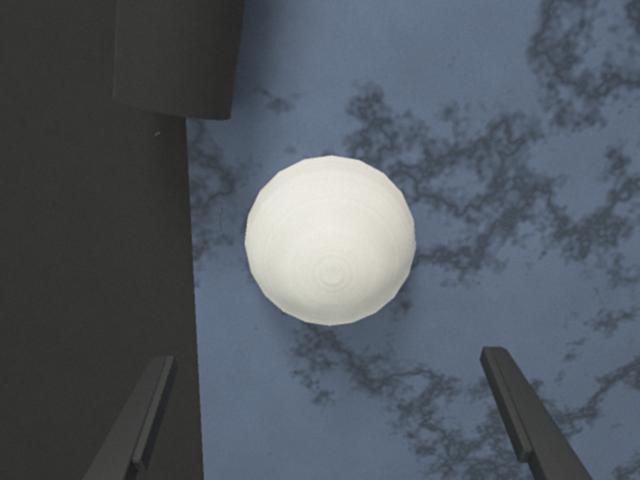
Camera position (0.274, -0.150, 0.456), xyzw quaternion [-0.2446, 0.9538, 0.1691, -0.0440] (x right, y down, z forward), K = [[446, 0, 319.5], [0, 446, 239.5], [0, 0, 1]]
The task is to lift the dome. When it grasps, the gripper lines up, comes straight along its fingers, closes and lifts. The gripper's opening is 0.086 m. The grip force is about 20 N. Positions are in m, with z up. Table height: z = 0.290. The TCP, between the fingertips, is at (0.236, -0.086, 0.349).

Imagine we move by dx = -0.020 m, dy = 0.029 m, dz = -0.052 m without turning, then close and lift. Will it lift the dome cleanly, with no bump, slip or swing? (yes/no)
no
